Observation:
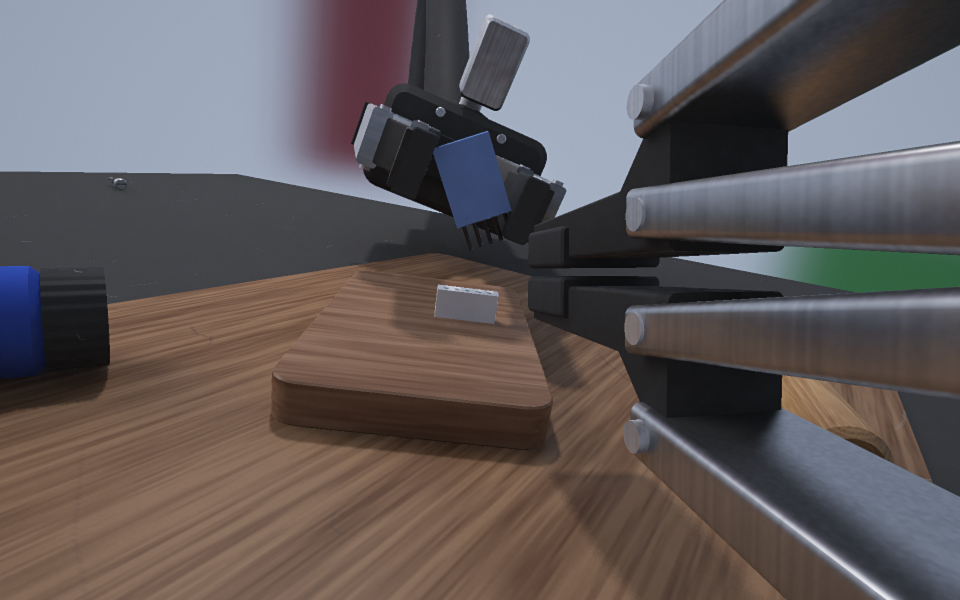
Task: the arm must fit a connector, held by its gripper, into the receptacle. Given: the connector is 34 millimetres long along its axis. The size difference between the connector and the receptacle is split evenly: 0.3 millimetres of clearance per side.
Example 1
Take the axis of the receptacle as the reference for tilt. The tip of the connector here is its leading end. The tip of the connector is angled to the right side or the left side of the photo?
It is angled to the right side.
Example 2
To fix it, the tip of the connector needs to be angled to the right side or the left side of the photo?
It needs to be angled to the left side.
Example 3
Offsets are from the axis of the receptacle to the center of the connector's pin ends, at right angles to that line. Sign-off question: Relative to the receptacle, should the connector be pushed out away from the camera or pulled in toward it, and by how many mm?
In toward the camera, 9.3 mm
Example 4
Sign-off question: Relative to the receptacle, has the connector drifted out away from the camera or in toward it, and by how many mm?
Out away from the camera, 9.3 mm
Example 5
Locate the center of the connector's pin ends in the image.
[491, 243]
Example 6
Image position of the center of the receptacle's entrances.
[468, 290]
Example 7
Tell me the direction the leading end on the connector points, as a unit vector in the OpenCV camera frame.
[0.29, 0.92, 0.26]
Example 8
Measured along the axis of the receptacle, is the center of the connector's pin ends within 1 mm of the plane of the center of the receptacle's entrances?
no
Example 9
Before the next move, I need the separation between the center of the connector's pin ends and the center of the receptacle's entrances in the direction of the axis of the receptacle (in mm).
14.6
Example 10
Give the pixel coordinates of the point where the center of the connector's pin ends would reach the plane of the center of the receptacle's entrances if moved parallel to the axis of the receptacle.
[485, 285]
